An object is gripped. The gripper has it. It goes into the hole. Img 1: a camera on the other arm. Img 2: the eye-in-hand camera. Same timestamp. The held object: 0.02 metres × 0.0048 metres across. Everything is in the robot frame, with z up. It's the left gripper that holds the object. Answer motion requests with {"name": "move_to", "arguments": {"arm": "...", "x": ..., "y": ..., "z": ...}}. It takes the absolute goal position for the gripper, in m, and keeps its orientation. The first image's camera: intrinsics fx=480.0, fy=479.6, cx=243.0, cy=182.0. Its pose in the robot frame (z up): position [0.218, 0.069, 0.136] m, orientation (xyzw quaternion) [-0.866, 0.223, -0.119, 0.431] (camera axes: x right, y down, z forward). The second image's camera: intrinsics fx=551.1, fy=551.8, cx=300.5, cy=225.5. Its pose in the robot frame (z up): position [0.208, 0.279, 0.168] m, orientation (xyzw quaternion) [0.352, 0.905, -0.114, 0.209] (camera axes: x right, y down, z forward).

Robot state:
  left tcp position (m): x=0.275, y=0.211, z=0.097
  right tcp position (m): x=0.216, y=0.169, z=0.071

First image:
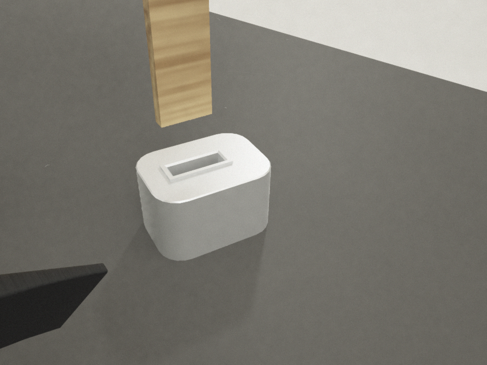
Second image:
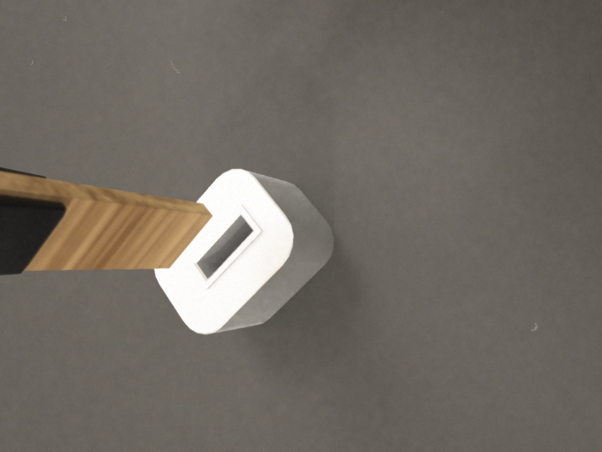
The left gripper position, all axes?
x=0.275, y=0.211, z=0.097

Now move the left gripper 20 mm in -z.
{"name": "move_to", "arguments": {"arm": "left", "x": 0.275, "y": 0.211, "z": 0.077}}
